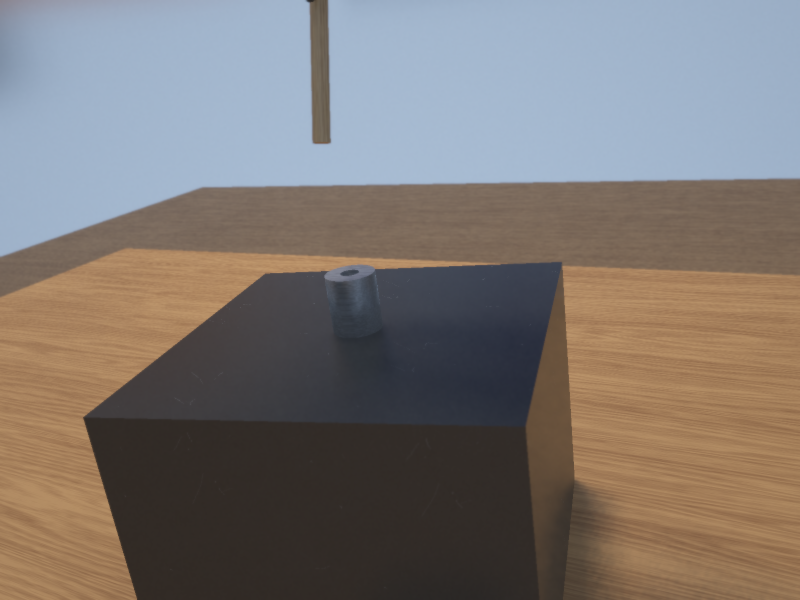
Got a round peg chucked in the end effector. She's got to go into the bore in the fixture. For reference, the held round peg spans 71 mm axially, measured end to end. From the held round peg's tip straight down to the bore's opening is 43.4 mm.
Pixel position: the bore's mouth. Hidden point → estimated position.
(349, 272)
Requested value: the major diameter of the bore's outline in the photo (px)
19 px
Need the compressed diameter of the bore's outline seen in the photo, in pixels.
6 px
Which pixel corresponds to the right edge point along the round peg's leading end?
(330, 143)
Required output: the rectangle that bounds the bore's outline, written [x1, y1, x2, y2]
[340, 269, 359, 275]
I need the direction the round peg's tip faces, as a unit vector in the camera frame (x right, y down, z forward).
[0.01, 1.00, 0.08]
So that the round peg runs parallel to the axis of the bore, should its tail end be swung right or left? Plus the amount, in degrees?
Left, 8 deg
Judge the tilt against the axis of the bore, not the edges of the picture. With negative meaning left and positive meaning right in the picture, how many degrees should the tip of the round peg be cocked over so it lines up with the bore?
8°
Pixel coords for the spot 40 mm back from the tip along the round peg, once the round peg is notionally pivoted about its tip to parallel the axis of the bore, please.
(300, 10)
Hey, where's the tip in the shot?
(321, 143)
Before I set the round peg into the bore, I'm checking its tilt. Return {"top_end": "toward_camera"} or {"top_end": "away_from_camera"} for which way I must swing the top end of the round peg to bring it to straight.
{"top_end": "toward_camera"}
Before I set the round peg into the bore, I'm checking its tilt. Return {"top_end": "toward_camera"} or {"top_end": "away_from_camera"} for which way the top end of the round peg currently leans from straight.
{"top_end": "away_from_camera"}
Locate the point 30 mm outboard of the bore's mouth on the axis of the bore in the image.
(335, 184)
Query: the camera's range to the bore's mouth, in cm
26.0 cm
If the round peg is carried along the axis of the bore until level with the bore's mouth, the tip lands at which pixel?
(342, 271)
